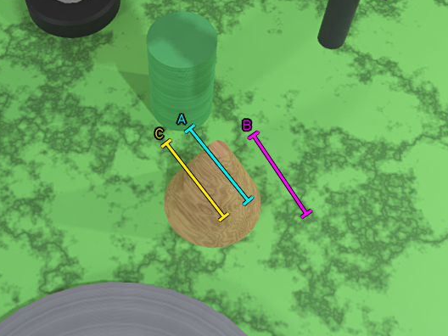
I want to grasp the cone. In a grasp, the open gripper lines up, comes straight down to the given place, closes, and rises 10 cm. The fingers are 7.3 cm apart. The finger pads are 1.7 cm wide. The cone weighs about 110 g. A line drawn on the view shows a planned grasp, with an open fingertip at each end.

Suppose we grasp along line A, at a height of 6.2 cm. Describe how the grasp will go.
It's held firmly, and lifts cleanly.
